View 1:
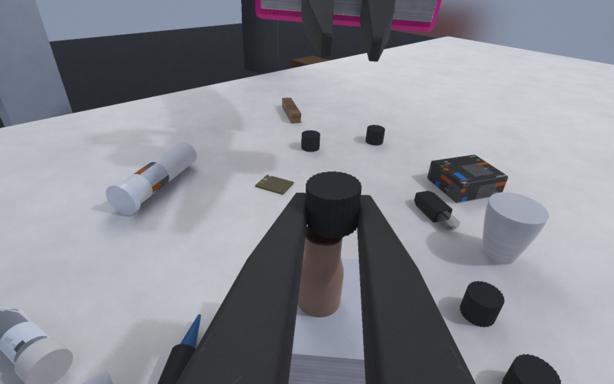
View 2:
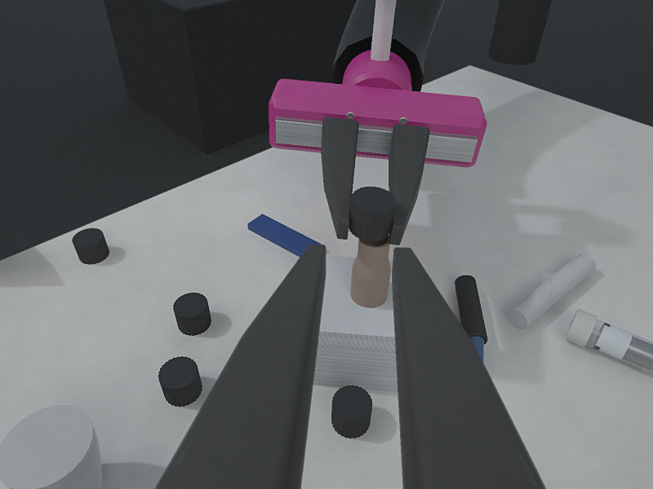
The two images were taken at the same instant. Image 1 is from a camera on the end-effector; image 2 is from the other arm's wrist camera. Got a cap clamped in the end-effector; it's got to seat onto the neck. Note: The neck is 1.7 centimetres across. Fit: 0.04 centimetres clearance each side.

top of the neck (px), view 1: [323, 232]
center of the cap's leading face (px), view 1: [332, 221]
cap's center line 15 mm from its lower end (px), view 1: [333, 192]
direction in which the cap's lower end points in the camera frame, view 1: [0.01, 0.85, 0.53]
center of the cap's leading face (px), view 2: [369, 227]
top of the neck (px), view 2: [374, 237]
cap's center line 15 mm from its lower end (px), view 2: [372, 204]
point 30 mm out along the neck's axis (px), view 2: [379, 191]
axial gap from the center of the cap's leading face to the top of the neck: 6.6 mm
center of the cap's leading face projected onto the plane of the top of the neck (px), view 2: [368, 237]
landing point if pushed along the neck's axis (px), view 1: [331, 233]
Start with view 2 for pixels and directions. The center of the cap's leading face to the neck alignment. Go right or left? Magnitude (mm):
right, 3.3 mm
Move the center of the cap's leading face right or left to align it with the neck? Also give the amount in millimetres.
right, 3.3 mm
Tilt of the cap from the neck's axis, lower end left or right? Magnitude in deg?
left, 3 degrees
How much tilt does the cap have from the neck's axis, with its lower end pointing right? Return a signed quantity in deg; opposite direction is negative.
-3
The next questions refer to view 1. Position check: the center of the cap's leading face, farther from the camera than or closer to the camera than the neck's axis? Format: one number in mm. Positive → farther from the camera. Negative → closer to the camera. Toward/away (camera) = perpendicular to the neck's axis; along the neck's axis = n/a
0.0
